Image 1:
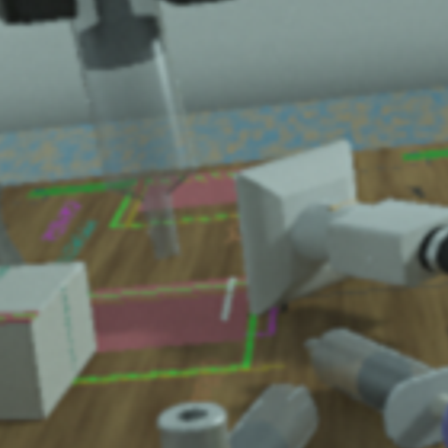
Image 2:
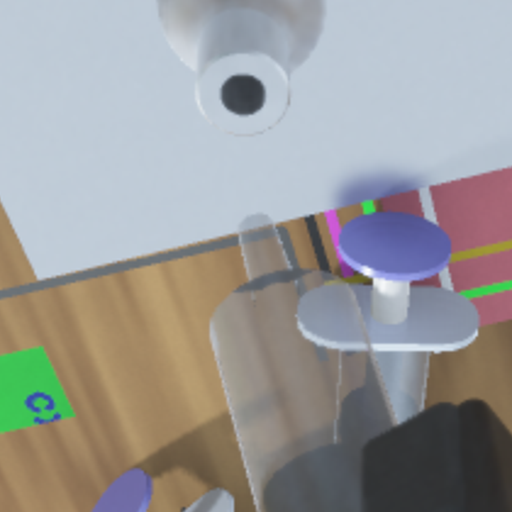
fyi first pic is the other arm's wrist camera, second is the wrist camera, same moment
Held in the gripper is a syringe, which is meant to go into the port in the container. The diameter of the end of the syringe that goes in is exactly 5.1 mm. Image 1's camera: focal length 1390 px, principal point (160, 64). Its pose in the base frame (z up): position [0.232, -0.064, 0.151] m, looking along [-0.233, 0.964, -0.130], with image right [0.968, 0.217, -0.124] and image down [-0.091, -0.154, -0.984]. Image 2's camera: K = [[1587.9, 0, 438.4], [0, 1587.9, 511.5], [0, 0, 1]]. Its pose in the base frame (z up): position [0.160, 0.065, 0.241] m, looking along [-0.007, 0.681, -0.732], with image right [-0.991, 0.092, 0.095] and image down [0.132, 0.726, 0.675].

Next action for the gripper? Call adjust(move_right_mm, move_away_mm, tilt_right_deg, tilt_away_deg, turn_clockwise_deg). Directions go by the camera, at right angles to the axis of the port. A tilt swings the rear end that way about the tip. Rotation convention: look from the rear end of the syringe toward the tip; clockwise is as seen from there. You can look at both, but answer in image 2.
adjust(-1.2, -1.4, -12, -15, 0)
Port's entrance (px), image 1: (191, 415)
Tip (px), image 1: (168, 257)
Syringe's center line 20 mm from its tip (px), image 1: (143, 144)
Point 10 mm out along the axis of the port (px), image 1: (184, 359)
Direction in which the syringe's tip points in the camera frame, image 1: [0.22, 0.96, -0.19]
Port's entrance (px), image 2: (243, 94)
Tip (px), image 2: (255, 226)
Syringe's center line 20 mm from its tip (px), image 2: (297, 365)
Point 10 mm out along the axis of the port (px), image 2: (243, 135)
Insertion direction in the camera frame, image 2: [-0.10, -0.67, 0.73]
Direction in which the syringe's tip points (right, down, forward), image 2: [-0.28, -0.82, 0.50]
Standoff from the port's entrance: 27.9 mm
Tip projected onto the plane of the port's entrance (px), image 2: (253, 105)
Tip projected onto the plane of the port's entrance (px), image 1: (188, 411)

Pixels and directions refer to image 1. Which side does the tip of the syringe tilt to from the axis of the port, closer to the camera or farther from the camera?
Closer
